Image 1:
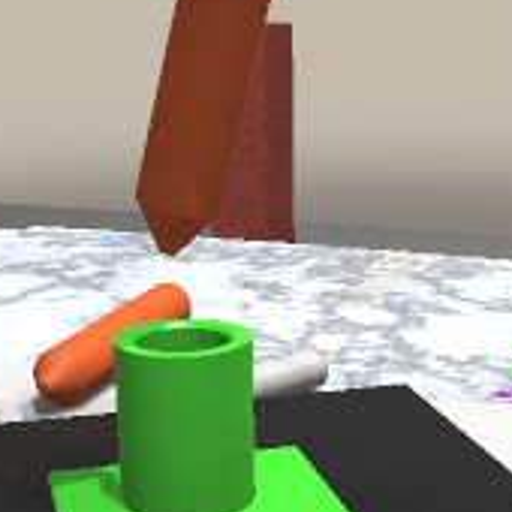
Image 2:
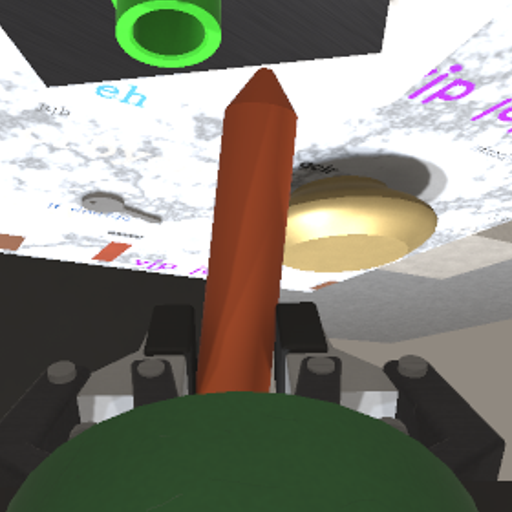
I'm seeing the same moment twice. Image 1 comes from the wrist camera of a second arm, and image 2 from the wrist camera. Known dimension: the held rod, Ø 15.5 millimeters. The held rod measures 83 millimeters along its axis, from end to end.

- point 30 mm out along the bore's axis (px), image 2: [168, 164]

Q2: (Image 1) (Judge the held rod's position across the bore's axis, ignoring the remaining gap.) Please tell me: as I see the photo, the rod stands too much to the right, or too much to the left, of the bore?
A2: Too much to the left

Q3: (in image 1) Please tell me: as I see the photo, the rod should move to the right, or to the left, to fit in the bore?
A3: To the right
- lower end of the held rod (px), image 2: [265, 70]
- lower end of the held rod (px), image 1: [167, 252]
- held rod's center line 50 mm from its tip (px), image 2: [240, 307]
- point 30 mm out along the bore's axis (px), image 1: [176, 153]

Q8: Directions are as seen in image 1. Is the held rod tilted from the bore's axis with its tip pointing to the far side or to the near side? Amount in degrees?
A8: far side, 7°

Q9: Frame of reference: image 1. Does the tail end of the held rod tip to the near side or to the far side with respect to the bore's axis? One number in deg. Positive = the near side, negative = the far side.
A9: 7
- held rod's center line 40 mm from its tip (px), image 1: [216, 32]
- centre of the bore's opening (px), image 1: [182, 336]
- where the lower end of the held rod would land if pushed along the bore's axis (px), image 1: [169, 305]
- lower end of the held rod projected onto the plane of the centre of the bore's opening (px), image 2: [264, 30]
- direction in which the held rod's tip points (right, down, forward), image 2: [0.10, -0.99, 0.01]

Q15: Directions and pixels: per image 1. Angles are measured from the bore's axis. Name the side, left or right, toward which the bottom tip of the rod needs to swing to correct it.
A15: right

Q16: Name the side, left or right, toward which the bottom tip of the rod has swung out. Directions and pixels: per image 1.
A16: left

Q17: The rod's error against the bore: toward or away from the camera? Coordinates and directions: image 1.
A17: Away
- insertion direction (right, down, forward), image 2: [-0.01, -0.97, 0.24]
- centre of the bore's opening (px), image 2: [168, 36]
